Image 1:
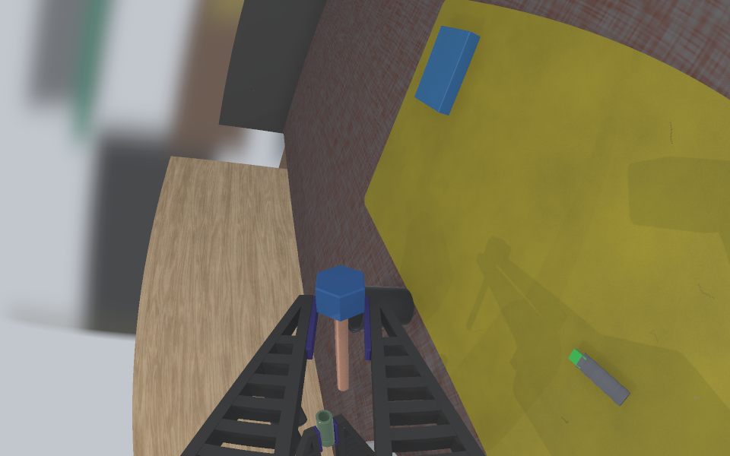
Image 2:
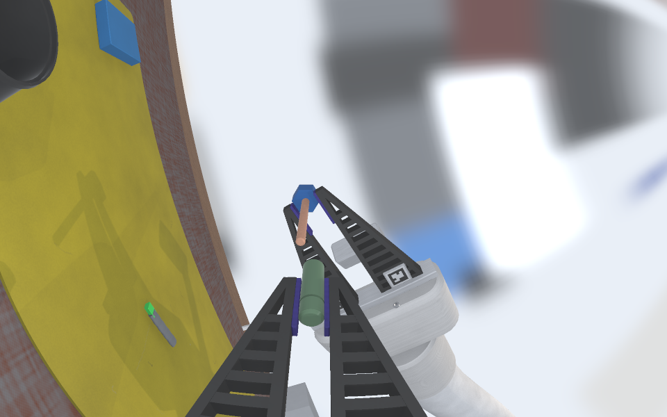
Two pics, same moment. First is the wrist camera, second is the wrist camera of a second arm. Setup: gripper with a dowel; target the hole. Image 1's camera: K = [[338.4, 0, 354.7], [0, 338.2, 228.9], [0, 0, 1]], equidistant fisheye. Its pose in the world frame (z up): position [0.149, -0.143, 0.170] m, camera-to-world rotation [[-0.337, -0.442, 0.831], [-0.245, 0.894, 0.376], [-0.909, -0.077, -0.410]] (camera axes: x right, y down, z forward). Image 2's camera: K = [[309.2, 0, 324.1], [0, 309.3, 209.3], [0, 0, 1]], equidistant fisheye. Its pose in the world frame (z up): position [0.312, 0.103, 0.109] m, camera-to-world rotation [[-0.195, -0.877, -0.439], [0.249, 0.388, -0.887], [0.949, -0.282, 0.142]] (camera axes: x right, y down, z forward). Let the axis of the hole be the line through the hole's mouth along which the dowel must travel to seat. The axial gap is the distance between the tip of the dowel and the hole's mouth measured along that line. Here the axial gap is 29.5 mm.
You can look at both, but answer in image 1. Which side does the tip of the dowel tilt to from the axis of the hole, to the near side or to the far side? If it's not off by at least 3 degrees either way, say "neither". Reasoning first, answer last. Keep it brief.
Tip at (343, 387)
50 mm back along its center line: (340, 300)
If it were straight, that would be at (340, 300)
The difference has a component of 0.0 px to the near side
At about 1.91 px/mm, that's 0.0 / 1.91 = 0.0 mm
Its tail end leans asin(0.0 / 50) = 0° that way
So: neither

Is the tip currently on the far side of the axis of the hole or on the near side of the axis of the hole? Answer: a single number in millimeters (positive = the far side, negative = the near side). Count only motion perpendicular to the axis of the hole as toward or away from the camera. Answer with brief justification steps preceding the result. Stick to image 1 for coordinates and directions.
Tip at (343, 387), hole at (323, 416)
Gap along the axis ≈ 29.5 mm
Pushed straight in, it lands at (344, 420)
Its miss has a component of 5.2 px to the near side
Scale that way ≈ 1.66 px/mm
Offset = 5.2 / 1.66 = 3.1 mm
So: -3.1

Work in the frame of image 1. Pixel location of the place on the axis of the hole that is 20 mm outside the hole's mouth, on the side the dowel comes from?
(321, 395)

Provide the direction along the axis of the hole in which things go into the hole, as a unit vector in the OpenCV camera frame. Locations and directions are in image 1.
[-0.01, 0.88, 0.47]

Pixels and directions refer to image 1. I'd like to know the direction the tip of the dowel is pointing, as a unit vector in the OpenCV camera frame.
[-0.01, 0.88, 0.47]

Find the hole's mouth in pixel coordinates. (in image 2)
(313, 267)

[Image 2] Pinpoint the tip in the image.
(300, 242)

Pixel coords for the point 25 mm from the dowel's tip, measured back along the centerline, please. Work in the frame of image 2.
(303, 219)

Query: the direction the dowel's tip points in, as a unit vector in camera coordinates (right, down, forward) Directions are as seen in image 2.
[0.00, 0.45, -0.89]

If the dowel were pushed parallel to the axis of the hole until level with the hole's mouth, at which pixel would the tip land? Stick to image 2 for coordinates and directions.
(295, 280)
